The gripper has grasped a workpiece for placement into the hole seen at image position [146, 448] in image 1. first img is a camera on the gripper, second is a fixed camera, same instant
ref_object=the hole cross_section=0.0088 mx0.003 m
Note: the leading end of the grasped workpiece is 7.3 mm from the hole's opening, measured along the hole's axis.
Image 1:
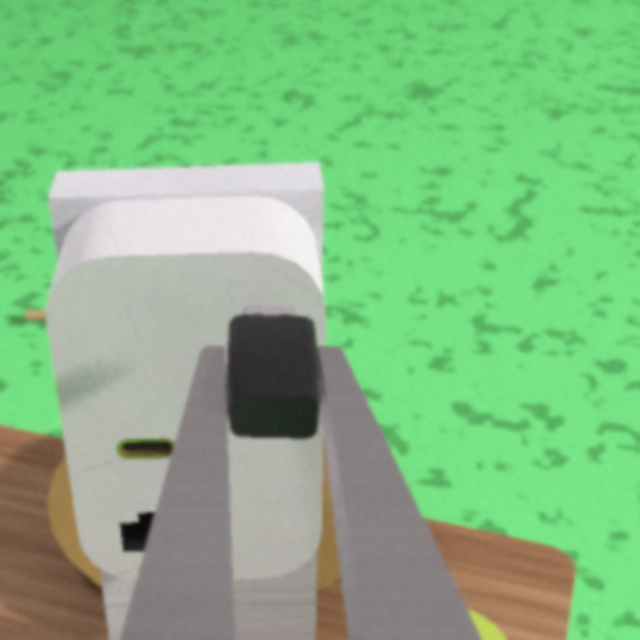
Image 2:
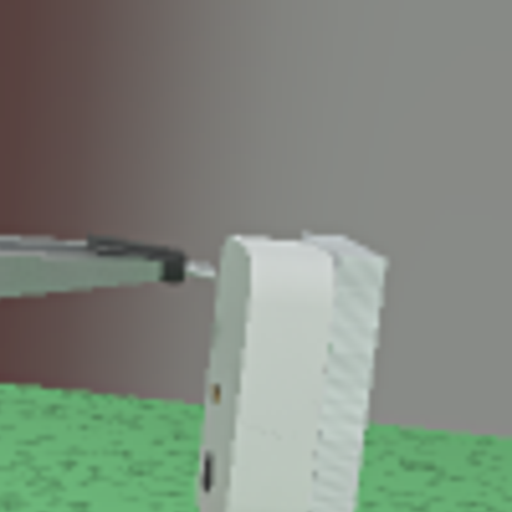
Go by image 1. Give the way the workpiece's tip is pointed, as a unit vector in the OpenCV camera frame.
[0.04, -0.47, 0.88]

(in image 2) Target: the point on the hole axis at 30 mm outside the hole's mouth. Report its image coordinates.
(90, 384)

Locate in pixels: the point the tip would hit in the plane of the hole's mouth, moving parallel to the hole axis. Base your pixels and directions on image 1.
(268, 287)

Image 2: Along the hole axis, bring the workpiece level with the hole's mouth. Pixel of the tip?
(245, 276)

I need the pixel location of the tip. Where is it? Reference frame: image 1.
(270, 313)

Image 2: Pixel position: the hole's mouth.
(216, 393)

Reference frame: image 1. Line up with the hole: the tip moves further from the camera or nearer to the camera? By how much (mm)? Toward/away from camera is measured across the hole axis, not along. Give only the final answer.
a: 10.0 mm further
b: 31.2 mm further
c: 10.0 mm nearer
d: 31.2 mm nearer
b

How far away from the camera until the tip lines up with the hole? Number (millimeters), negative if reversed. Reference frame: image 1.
31.2

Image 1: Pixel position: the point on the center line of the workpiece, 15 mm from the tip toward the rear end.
(272, 363)

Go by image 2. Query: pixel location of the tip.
(213, 273)

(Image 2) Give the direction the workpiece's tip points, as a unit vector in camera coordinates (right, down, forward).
[0.98, 0.14, 0.17]

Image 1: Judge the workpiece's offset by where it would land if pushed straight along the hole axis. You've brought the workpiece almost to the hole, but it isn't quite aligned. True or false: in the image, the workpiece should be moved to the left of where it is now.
True

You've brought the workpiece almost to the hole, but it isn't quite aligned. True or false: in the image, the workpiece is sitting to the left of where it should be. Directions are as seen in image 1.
False

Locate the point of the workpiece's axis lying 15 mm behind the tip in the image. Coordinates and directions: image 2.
(147, 261)

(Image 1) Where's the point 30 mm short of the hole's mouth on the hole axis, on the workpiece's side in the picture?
(133, 581)

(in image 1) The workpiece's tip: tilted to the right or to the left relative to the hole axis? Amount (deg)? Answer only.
1 degree right

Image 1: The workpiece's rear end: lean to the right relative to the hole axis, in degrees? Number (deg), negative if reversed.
-1

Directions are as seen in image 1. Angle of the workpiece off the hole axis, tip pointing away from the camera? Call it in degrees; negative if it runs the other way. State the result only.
5

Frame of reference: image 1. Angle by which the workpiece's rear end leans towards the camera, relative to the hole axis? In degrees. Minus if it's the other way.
5
